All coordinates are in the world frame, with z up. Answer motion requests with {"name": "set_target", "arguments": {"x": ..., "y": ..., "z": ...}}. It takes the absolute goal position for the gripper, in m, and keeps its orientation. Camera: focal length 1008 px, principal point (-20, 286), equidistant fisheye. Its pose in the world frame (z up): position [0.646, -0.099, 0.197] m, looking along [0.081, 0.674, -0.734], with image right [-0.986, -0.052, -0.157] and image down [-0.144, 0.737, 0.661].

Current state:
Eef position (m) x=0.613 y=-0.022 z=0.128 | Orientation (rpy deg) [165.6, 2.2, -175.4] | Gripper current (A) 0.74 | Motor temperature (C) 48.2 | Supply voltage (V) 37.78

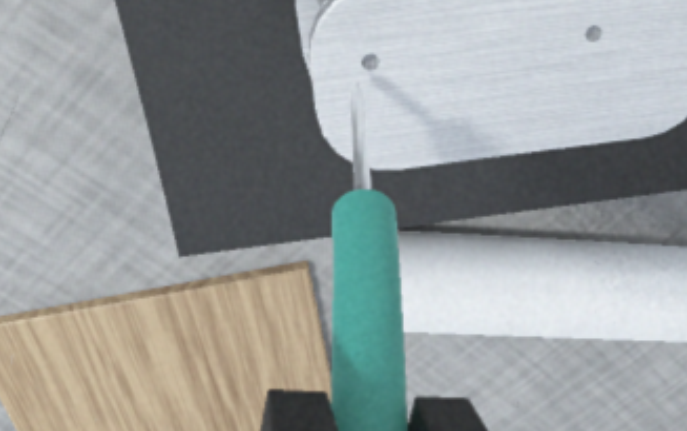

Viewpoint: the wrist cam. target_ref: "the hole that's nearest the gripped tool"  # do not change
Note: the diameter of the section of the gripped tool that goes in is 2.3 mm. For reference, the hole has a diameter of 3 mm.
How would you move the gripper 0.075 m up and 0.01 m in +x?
{"name": "set_target", "arguments": {"x": 0.623, "y": -0.022, "z": 0.203}}
